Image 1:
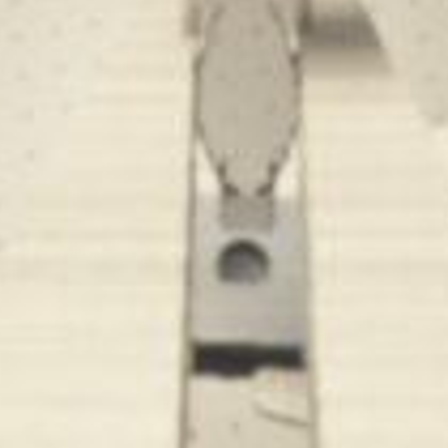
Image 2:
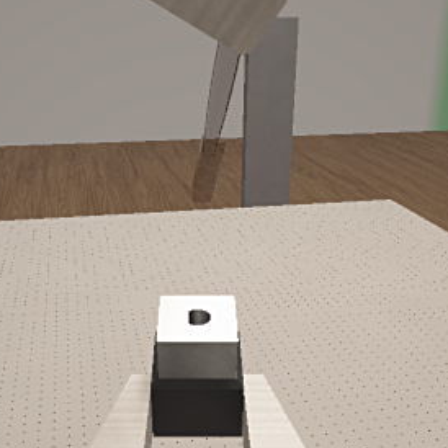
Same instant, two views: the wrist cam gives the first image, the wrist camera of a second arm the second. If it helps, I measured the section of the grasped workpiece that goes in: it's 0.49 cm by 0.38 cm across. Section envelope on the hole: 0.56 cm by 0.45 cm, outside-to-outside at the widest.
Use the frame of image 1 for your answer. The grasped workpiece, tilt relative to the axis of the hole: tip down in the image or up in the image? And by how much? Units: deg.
Down, 10.8°
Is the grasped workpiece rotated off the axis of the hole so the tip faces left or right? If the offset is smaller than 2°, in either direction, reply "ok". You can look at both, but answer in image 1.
Right
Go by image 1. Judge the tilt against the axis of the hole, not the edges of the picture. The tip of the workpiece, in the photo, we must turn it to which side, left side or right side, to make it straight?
left
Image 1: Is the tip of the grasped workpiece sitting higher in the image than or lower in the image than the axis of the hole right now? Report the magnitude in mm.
Higher, 0.3 mm
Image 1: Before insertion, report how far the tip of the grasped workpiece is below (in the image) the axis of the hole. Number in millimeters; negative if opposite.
-0.3
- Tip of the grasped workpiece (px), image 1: (247, 221)
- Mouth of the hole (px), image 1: (243, 266)
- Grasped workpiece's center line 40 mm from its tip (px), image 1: (246, 12)
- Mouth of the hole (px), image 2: (197, 317)
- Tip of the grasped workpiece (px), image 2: (199, 198)
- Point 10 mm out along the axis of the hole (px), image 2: (197, 272)
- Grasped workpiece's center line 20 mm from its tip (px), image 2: (222, 80)
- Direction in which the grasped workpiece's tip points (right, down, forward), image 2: [-0.18, 0.87, 0.45]
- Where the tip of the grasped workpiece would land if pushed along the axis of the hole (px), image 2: (198, 312)
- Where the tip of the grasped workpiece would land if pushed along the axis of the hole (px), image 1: (228, 263)
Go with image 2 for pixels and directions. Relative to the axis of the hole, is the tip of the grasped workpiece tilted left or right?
Left
